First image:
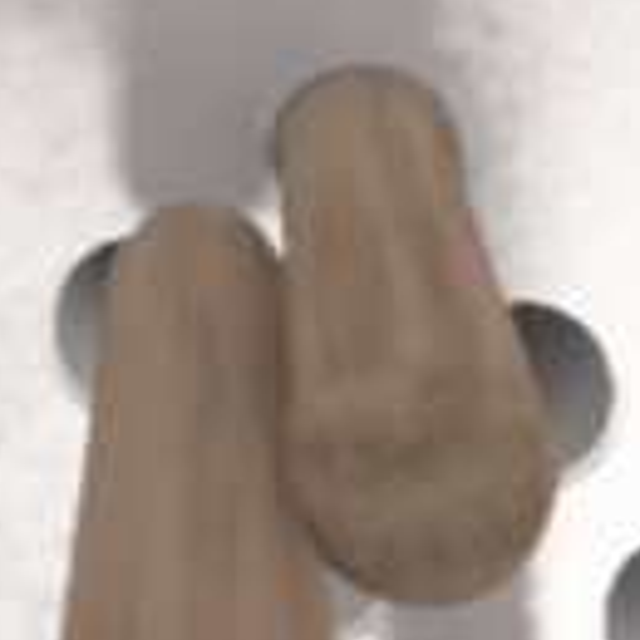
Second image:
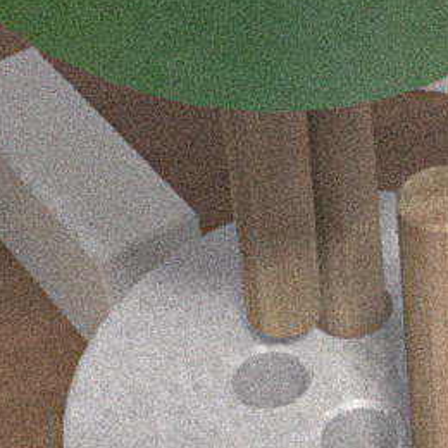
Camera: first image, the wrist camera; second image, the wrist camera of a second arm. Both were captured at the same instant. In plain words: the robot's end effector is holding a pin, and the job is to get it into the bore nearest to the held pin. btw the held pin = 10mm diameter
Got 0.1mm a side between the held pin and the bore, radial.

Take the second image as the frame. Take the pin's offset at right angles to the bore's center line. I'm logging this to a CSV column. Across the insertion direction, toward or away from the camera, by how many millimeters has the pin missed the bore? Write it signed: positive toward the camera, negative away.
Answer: -4.4
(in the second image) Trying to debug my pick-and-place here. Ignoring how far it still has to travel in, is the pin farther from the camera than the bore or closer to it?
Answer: Farther
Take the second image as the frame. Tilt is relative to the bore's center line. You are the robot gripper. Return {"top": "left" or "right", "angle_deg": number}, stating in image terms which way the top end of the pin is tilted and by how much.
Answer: {"top": "right", "angle_deg": 2}
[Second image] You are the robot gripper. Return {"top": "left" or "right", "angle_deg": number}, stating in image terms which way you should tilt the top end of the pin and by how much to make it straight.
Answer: {"top": "left", "angle_deg": 2}
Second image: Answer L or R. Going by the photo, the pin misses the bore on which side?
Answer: R
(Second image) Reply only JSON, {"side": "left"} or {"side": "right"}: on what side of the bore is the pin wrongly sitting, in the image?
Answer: {"side": "right"}
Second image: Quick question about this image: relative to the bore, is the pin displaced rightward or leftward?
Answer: It's displaced rightward.
